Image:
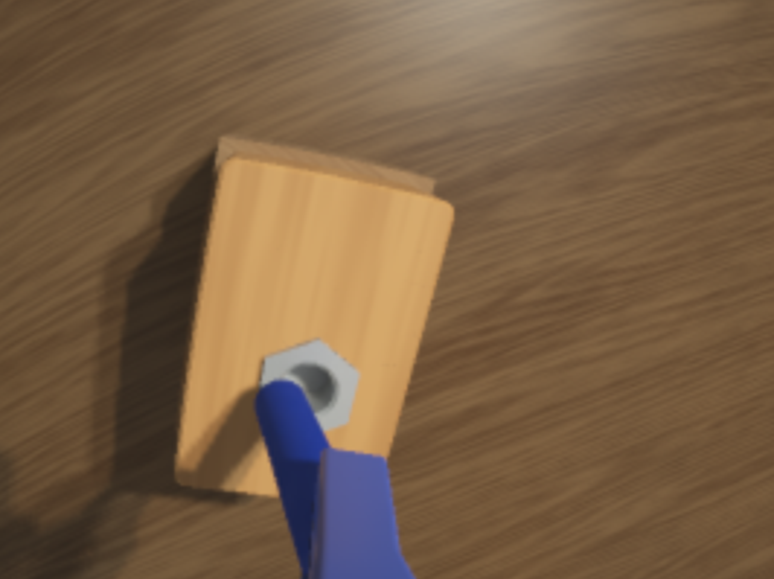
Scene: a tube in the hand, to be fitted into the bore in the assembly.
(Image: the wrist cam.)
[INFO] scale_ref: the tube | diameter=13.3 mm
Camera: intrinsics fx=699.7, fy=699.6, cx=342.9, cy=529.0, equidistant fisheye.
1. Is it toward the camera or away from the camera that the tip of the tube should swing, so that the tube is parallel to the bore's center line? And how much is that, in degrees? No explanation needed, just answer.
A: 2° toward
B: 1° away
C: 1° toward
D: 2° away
A
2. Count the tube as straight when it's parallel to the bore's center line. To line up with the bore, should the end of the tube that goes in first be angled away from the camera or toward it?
toward
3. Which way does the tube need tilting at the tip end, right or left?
Right
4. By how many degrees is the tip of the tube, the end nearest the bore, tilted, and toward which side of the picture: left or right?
6° to the left
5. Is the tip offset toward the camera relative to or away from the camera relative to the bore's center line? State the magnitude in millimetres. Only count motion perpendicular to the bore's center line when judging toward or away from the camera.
toward, 2 mm
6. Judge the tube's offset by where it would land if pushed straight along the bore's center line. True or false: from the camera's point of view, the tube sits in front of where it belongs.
True
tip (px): (280, 404)
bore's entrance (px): (307, 391)
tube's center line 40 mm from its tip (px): (306, 470)
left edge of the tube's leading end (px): (254, 408)
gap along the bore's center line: 11 mm
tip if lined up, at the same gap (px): (310, 407)
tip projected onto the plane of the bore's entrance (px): (279, 388)
